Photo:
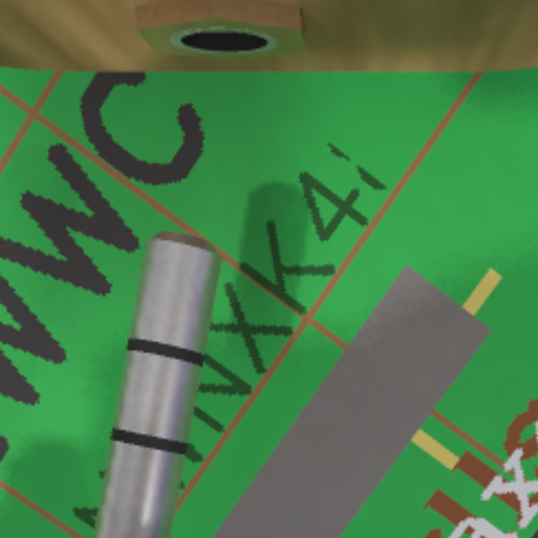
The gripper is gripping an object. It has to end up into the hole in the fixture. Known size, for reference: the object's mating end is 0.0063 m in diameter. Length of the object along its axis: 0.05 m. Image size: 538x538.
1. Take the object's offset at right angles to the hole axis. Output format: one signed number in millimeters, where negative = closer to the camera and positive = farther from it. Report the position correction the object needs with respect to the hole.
-2
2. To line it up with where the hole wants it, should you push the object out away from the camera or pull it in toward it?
Pull in
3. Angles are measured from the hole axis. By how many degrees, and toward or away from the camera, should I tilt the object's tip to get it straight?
6 degrees, toward the camera.
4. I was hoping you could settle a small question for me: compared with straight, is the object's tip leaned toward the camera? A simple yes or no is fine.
No
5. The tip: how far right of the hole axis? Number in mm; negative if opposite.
-4
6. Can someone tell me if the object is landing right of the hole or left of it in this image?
It's landing left of it.
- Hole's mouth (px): (224,41)
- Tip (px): (186,239)
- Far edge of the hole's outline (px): (224,51)
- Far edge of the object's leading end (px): (186,243)
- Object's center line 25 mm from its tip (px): (132,534)
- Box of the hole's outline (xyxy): [180, 30, 268, 51]
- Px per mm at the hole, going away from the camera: 3.0
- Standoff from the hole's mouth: 15 mm
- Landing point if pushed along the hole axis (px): (179,46)
